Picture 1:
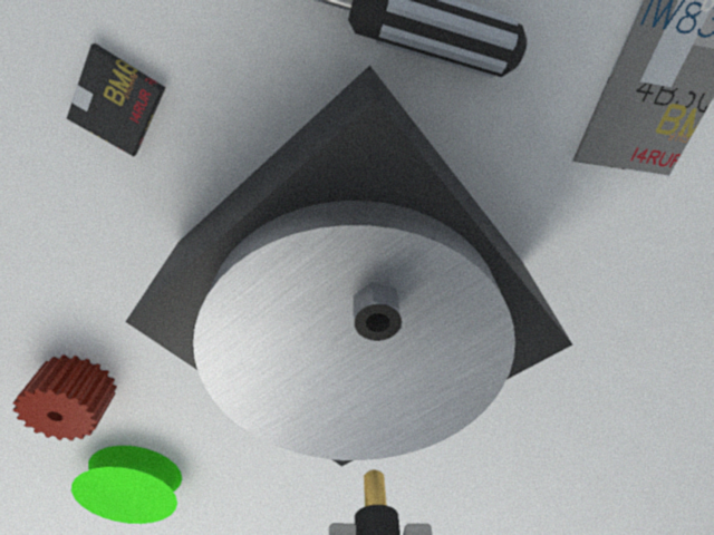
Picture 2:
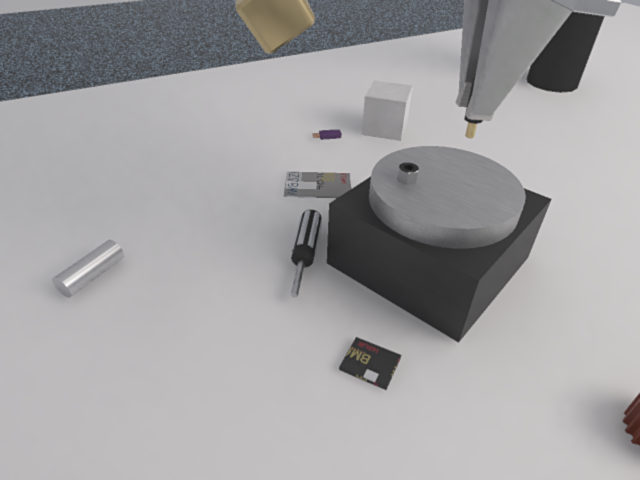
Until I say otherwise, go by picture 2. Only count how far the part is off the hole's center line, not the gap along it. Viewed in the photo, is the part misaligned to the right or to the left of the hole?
Right
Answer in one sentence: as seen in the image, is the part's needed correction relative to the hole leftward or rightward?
Its needed correction is leftward.
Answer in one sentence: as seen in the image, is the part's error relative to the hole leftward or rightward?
Its error is rightward.
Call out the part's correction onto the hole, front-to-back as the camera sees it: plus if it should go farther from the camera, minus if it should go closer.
-13 mm
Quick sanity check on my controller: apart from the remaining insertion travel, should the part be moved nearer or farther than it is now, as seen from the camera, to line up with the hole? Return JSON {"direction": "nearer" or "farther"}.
{"direction": "nearer"}
